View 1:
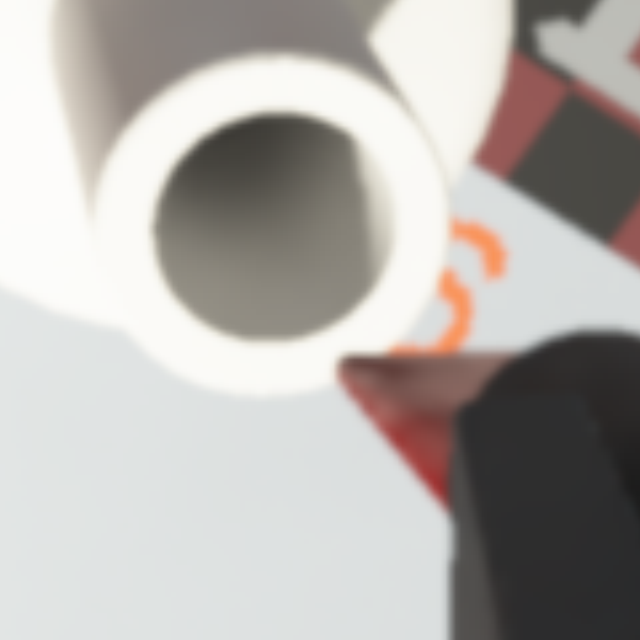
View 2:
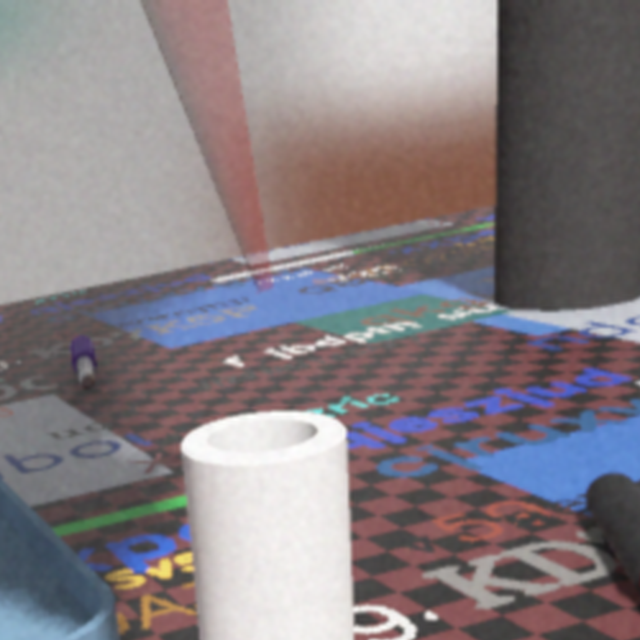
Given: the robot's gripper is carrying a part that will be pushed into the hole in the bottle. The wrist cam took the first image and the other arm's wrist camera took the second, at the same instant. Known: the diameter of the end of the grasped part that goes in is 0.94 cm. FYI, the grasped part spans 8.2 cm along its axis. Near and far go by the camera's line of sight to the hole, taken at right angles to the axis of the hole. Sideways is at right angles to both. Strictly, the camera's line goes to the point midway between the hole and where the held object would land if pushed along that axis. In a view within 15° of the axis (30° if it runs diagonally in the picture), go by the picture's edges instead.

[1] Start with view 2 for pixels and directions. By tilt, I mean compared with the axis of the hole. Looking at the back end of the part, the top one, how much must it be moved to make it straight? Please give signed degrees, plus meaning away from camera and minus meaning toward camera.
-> -12.1°

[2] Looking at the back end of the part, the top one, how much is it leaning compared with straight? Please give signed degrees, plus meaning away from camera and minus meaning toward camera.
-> +12.1°
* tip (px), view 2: (265, 290)
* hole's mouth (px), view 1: (274, 228)
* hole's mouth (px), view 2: (262, 434)

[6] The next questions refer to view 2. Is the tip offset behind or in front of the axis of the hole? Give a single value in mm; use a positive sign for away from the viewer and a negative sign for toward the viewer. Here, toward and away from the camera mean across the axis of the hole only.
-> 1
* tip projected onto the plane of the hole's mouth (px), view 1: (297, 246)
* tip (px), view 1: (352, 370)
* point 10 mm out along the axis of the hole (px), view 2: (256, 351)
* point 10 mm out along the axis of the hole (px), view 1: (304, 298)

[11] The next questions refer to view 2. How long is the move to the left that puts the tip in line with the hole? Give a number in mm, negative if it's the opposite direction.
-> 2

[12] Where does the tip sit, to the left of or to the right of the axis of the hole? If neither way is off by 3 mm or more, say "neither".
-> neither
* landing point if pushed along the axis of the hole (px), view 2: (275, 432)
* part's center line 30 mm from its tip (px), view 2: (190, 19)
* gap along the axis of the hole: 17 mm
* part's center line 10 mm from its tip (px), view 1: (407, 397)

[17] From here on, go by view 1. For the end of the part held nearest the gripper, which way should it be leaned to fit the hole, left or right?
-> left

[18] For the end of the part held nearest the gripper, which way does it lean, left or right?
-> right
